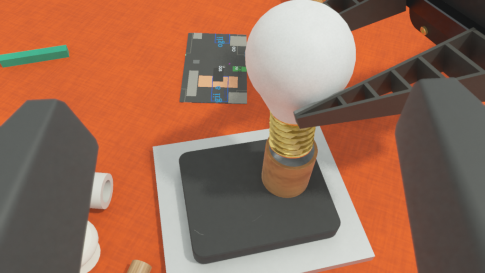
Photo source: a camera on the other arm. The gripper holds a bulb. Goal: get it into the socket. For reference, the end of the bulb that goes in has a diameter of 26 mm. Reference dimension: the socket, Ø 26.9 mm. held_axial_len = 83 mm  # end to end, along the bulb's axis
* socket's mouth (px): [291, 147]
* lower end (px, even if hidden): [290, 143]
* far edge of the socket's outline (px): [295, 130]
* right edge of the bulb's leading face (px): [311, 146]
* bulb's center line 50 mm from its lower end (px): [298, 69]
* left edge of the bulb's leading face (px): [270, 140]
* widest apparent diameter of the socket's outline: 46 px
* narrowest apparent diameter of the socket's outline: 36 px
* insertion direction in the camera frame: [-0.05, 0.61, 0.79]
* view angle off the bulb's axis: 47°
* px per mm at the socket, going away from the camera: 1.4
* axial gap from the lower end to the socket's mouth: 5.9 mm
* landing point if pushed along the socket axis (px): [289, 149]
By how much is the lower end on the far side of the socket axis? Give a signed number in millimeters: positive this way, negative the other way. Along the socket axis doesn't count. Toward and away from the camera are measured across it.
-1.8
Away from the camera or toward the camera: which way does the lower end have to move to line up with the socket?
away
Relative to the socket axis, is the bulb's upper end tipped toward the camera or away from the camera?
away
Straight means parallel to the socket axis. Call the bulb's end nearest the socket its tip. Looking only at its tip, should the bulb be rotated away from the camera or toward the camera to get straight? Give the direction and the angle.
Away from the camera, 10°
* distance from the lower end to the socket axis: 2.2 mm
